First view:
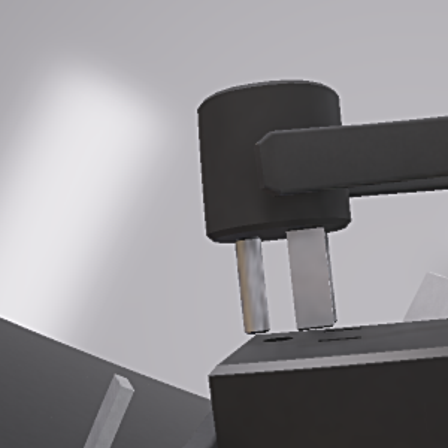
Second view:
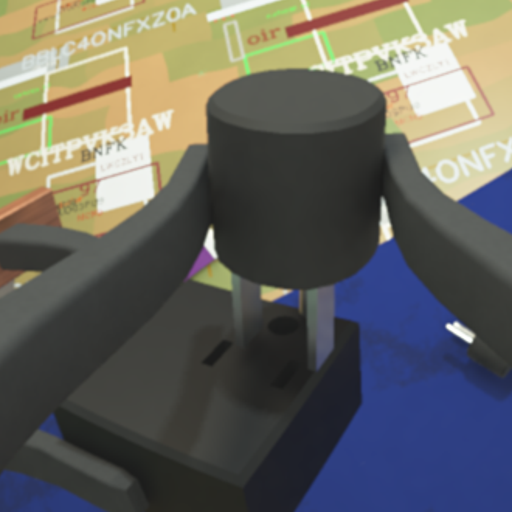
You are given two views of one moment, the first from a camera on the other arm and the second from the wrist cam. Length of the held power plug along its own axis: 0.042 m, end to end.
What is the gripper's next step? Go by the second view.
Tilt the held power plug's rear end 4° to the left, pivoting on its tip. Shift the held power plug 5.4 mm to the left and 1.5 mm nearer to the camera. Then push it straight in.

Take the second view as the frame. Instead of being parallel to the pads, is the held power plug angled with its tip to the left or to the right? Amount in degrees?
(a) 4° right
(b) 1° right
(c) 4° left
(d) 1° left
c
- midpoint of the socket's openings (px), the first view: (311, 336)
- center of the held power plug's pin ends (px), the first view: (290, 329)
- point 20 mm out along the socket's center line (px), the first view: (301, 220)
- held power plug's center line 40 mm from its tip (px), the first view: (268, 110)
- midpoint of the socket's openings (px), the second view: (266, 345)
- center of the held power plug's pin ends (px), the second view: (298, 331)
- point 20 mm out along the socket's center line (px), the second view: (254, 243)
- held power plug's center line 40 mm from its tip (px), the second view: (297, 105)
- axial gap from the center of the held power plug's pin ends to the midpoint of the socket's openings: 1.1 mm
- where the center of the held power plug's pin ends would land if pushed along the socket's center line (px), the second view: (299, 336)
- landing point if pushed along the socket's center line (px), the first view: (290, 335)
